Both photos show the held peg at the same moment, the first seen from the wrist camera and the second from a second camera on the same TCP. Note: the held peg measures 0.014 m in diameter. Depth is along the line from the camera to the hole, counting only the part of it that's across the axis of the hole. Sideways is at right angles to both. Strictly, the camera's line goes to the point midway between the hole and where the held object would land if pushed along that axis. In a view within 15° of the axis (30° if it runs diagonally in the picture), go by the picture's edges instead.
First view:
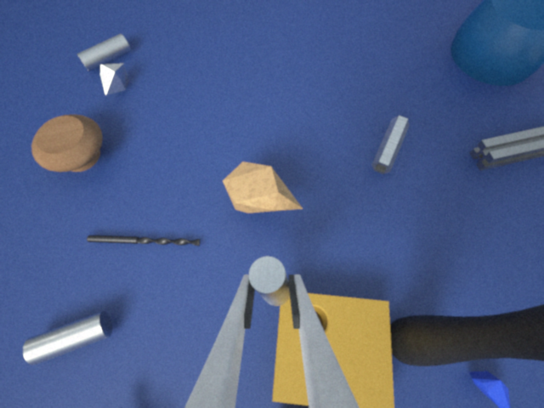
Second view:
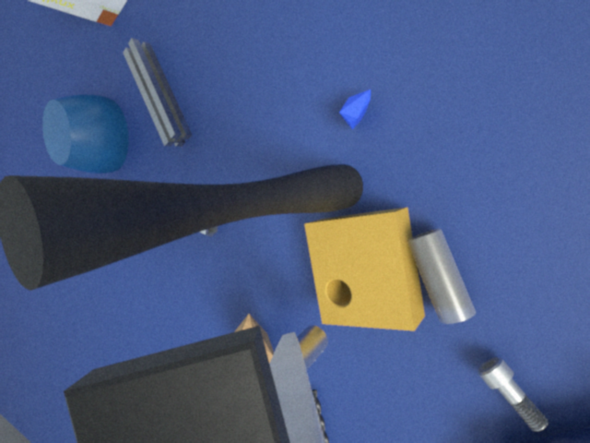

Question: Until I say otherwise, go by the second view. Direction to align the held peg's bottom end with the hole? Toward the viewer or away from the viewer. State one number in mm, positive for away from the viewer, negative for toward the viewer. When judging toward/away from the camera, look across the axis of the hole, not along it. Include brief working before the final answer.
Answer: Leading end at x=315, y=337, hole at x=338, y=293
Gap along the axis ≈ 11.0 mm
Pushed straight in, it lands at x=326, y=328
Its miss has a component of 30.3 px away from the viewer
Scale that way ≈ 1.52 px/mm
Offset = 30.3 / 1.52 = 19.9 mm
Answer: -19.9

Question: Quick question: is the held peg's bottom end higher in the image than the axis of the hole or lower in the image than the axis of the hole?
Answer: lower
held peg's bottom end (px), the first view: x=276, y=291
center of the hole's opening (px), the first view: x=313, y=320
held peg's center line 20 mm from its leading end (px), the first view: x=272, y=283
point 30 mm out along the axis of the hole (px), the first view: x=322, y=315
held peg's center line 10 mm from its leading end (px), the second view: x=305, y=348
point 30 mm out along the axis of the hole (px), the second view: x=306, y=314
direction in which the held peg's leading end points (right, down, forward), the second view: [0.54, -0.26, 0.80]
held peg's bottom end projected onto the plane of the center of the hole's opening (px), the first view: x=276, y=294

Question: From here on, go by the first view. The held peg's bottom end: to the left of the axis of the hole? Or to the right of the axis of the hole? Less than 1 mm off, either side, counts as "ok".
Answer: left

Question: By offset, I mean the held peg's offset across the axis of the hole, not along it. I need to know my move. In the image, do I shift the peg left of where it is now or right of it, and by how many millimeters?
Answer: Right of it, 18.7 mm

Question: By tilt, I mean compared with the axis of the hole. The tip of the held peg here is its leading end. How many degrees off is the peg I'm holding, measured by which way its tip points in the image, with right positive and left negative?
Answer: 6°

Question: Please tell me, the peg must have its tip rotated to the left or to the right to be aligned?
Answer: To the left.
